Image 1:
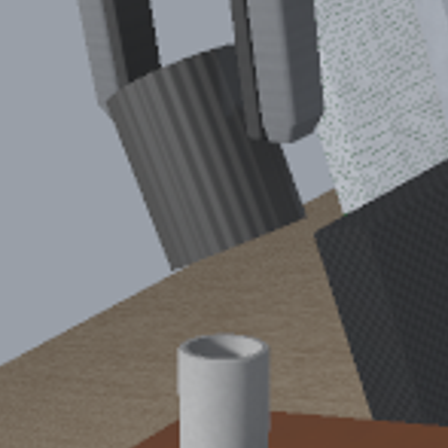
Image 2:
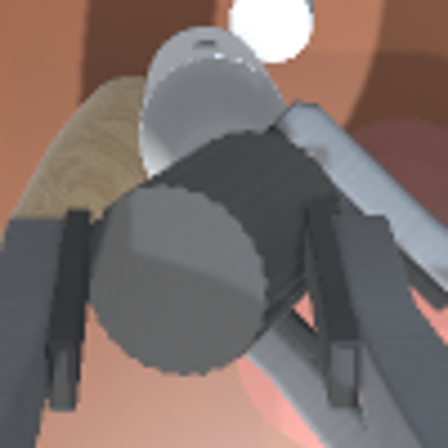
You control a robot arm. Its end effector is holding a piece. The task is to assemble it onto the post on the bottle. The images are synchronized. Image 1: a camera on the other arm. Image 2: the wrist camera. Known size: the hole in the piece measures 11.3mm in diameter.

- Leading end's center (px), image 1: x=239, y=244
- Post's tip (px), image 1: x=224, y=346
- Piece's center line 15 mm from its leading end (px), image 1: x=187, y=106
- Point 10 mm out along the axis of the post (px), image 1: x=224, y=257
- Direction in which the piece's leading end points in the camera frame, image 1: [0.37, 0.91, 0.18]
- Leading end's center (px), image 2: x=257, y=217
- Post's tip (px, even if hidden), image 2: x=228, y=197
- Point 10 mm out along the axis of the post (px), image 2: x=231, y=215
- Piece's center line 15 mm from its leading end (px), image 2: x=189, y=269
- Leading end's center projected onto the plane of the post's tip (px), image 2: x=251, y=196
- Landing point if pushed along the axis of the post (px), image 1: x=238, y=350
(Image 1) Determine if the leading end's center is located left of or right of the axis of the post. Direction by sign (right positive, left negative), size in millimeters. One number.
+1.6
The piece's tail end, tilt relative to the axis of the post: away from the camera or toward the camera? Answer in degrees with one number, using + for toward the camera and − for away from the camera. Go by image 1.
-12
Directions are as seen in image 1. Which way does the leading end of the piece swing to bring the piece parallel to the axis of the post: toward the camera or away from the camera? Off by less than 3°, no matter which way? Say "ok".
Away
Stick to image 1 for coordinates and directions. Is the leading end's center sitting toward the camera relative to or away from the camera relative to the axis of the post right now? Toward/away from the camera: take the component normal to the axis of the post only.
Toward
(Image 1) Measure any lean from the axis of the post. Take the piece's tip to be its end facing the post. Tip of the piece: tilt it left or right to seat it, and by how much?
Left by 21°
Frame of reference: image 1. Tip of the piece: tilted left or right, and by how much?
Right by 21°
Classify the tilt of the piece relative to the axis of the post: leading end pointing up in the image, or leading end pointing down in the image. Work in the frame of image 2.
Up
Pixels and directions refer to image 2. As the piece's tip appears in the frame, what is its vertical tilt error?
Tip tilted up
